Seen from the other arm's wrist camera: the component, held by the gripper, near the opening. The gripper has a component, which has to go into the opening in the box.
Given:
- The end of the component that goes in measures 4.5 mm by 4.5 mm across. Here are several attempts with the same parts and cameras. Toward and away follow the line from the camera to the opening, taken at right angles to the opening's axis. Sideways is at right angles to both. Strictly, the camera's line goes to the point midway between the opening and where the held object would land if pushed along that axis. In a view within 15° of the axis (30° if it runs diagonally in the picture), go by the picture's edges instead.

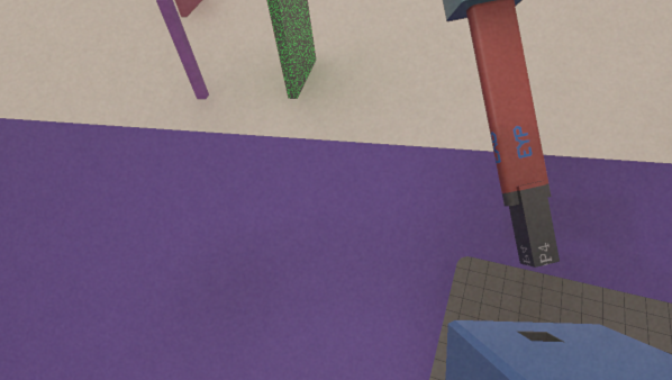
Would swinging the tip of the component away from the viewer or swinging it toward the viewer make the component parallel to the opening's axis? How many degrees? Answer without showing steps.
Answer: Toward, 7 deg
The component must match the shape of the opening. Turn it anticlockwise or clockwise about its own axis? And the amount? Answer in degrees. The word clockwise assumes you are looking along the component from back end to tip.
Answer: Clockwise, 4 deg
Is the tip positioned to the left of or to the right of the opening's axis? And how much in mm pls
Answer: Left, 1 mm

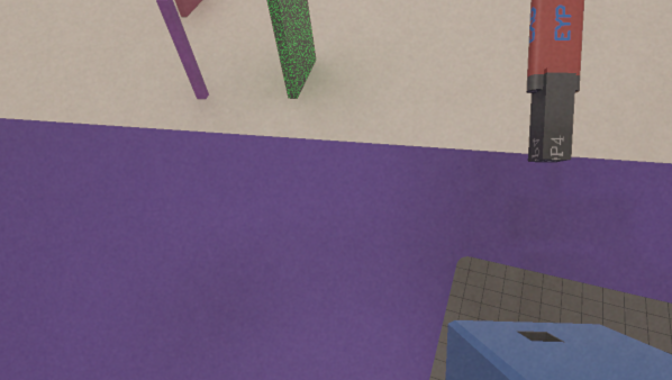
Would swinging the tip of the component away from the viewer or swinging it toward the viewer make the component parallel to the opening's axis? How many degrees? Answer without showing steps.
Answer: 0 deg
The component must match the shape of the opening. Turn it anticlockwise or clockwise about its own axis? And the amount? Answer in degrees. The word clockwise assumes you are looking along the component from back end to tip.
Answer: 0 deg
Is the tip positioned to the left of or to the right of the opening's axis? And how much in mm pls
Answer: 0 mm

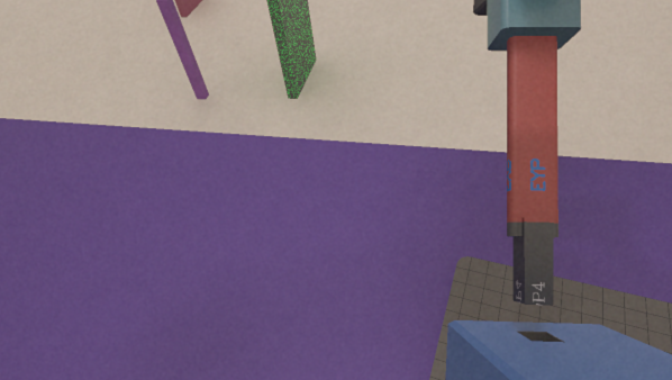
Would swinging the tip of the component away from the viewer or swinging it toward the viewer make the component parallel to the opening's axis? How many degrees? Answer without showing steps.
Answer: Away, 5 deg
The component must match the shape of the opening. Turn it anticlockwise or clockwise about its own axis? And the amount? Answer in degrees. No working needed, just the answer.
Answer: Anticlockwise, 3 deg
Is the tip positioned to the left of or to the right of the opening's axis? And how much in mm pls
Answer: Left, 1 mm

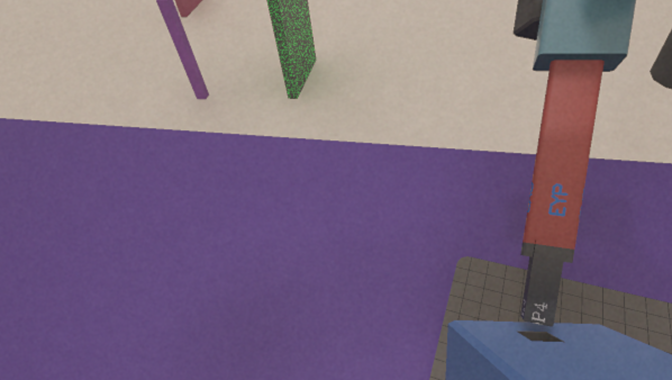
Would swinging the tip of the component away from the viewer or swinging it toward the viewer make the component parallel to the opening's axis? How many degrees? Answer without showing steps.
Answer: Away, 4 deg
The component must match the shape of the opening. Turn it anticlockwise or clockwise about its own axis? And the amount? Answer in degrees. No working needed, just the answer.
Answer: Anticlockwise, 20 deg
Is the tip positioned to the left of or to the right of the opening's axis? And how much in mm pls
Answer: Left, 1 mm

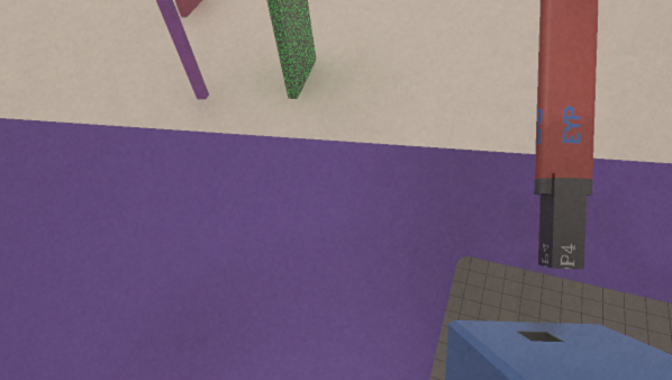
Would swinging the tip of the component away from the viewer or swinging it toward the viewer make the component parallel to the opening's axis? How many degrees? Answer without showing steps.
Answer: Away, 2 deg
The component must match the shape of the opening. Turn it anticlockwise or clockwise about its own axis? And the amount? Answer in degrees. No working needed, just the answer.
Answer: Anticlockwise, 5 deg
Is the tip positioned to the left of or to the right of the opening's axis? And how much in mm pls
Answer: Right, 2 mm

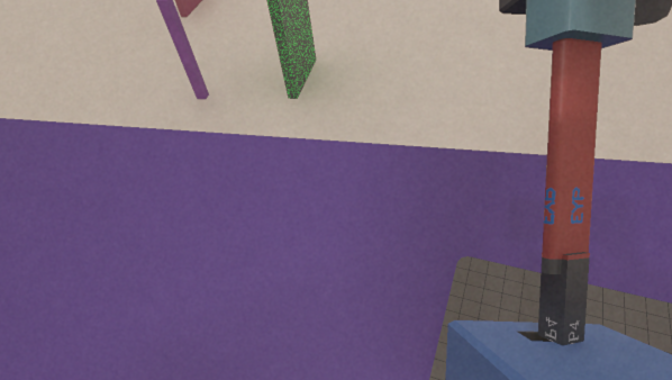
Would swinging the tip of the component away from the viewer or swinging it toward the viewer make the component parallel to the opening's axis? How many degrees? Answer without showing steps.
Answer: Toward, 5 deg
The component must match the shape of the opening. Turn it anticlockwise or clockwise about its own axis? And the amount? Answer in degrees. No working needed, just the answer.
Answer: Clockwise, 20 deg
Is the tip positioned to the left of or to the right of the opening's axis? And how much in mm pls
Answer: Right, 3 mm

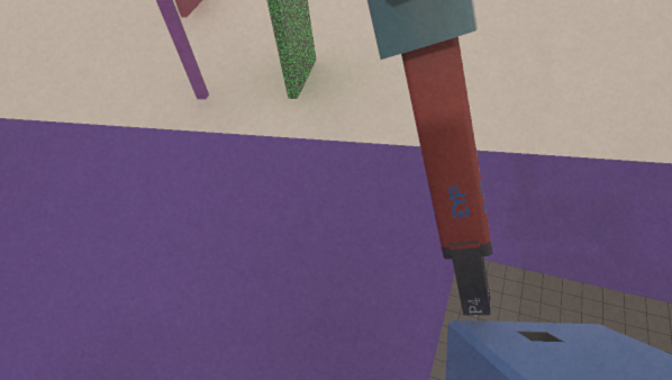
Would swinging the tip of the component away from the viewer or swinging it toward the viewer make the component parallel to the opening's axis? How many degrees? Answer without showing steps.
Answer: Toward, 24 deg
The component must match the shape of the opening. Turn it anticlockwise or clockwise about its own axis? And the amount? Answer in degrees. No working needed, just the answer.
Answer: Anticlockwise, 24 deg
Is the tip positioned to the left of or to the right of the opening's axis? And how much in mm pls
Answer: Left, 10 mm

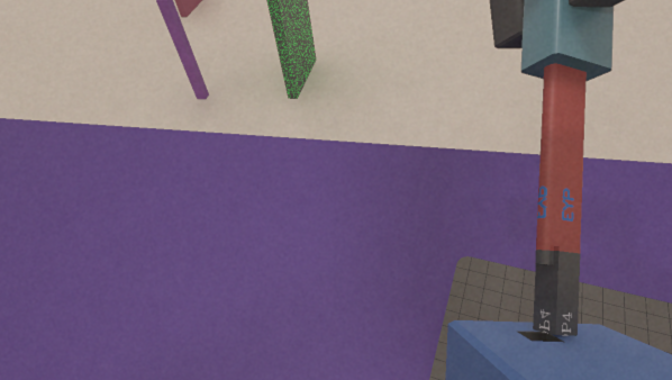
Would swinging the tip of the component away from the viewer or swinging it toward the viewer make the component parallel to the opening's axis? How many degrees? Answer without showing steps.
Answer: Away, 8 deg
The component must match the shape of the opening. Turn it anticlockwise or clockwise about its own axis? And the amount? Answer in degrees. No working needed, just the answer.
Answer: Clockwise, 17 deg
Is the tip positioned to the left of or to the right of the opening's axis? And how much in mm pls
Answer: Right, 2 mm
